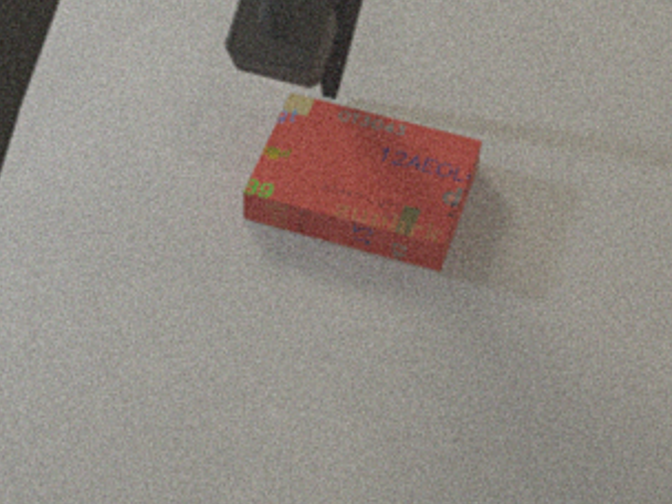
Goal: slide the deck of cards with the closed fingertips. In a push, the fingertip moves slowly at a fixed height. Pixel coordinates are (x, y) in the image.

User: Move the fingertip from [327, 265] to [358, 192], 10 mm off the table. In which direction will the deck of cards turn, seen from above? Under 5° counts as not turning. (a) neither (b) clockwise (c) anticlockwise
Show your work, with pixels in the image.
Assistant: In the image, it goes mostly up.
The center of mass is at [363, 179].
The push's line passes through the center of mass.
Pushing up, through the center of mass, slides it with almost no turn.
Answer: a
